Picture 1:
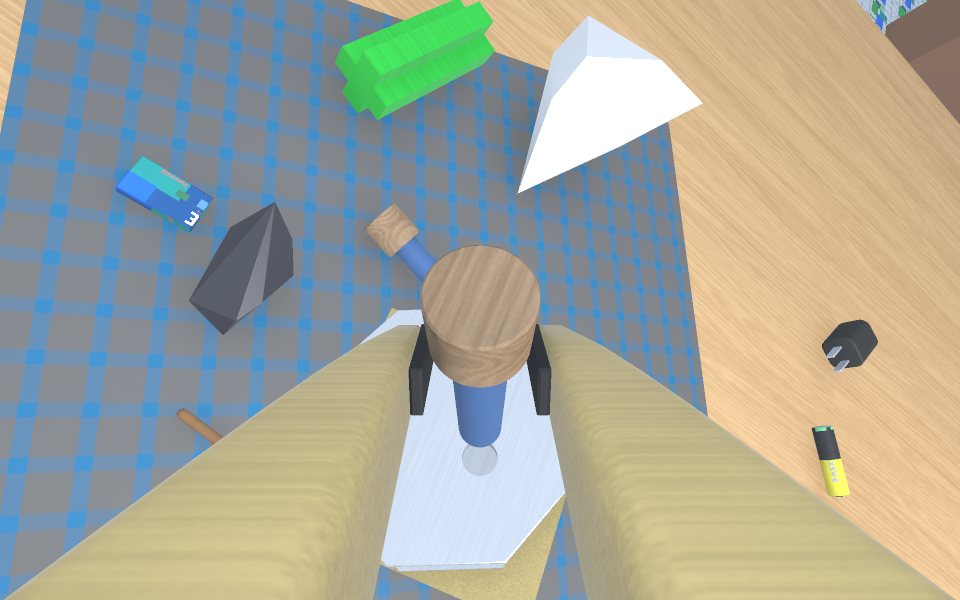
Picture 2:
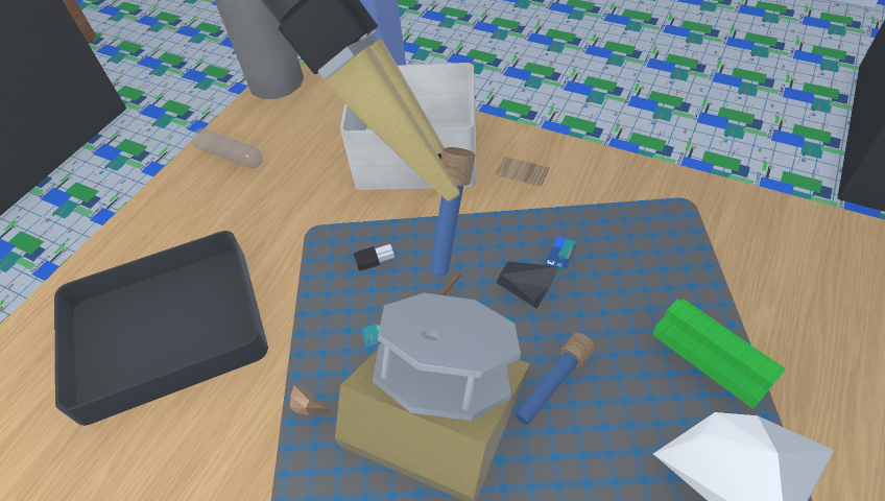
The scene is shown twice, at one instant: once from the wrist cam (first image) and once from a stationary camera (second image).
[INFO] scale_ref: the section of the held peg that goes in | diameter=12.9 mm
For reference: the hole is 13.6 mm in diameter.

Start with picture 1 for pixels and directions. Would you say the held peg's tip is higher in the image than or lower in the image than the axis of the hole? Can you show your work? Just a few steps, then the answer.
Tip at (480, 426), hole at (479, 457)
Gap along the axis ≈ 50.0 mm
Pushed straight in, it lands at (480, 462)
Its miss has a component of 4.6 px toward the bottom of the picture
Scale that way ≈ 2.67 px/mm
Offset = 4.6 / 2.67 = 1.7 mm
Final answer: lower
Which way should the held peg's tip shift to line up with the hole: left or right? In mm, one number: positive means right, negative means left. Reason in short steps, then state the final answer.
Tip at (480, 426), hole at (479, 457)
Gap along the axis ≈ 50.0 mm
Pushed straight in, it lands at (480, 462)
Its miss has a component of 0.2 px right
Scale that way ≈ 2.63 px/mm
Offset = 0.2 / 2.63 = 0.1 mm
Final answer: -0.1
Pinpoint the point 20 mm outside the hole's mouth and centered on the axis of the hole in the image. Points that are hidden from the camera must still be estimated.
(479, 445)
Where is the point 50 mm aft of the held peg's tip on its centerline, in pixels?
(480, 366)
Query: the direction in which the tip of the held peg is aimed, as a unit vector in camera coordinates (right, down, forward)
[0.00, 0.47, 0.88]
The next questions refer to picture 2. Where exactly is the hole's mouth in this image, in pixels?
(430, 335)
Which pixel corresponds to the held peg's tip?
(438, 272)
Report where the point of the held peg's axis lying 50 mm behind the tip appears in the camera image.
(450, 203)
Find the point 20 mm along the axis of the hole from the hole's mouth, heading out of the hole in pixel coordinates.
(435, 310)
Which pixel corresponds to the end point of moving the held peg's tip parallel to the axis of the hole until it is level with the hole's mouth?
(428, 334)
